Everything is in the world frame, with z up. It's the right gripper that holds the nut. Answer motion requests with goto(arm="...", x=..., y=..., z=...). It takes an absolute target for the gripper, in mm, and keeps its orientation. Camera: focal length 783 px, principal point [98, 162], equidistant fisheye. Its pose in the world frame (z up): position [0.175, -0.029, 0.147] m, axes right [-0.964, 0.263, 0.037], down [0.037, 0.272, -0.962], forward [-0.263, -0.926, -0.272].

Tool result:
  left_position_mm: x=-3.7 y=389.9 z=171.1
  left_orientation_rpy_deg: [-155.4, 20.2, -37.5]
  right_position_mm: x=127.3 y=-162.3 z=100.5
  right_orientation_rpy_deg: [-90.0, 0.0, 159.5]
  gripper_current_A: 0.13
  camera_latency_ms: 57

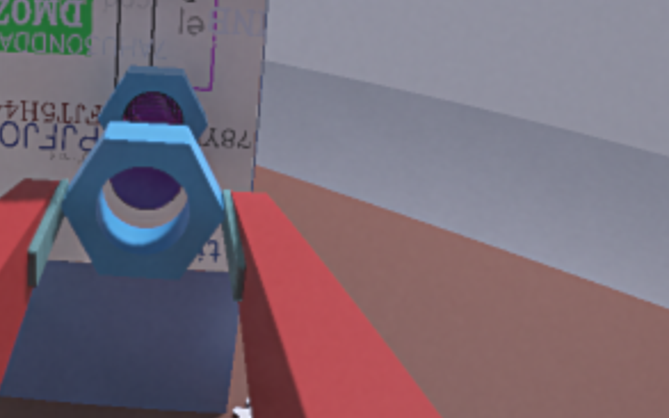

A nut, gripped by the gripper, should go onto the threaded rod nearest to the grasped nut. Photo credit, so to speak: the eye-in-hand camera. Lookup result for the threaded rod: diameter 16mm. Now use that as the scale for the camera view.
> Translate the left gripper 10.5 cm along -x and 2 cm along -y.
goto(arm="left", x=-108.7, y=369.9, z=171.1)
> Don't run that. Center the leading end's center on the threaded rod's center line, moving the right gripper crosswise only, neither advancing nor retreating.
goto(arm="right", x=127.4, y=-162.3, z=100.5)
